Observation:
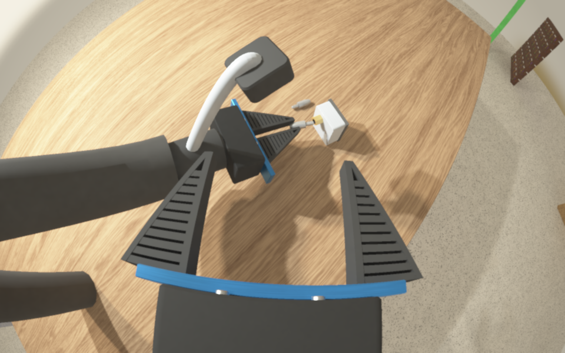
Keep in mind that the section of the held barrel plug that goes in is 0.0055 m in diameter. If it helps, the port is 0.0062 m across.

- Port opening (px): x=314, y=121
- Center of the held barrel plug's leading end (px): x=313, y=122
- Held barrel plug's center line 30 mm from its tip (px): x=291, y=126
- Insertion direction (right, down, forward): [0.89, -0.44, 0.14]
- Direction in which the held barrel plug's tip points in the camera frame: [0.98, -0.17, -0.08]
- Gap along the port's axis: 4 mm
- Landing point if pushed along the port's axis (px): x=316, y=121

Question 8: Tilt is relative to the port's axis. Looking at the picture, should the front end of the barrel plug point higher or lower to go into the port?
higher

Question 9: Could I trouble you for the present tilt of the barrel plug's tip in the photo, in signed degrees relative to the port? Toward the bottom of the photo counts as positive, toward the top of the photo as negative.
+14°

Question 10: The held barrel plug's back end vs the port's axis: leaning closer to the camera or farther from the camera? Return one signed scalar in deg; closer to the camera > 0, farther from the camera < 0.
-16

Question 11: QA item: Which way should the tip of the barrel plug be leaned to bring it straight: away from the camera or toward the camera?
The tip should be leaned 16° away from the camera.

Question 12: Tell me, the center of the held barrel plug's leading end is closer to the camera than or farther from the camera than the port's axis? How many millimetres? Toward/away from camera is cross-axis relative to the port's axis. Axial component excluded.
Unclear from this view: somewhere between 18 mm closer and 2 mm closer. I'd look again from closer, or from another side.

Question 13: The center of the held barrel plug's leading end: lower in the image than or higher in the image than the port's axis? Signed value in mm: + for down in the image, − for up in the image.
1
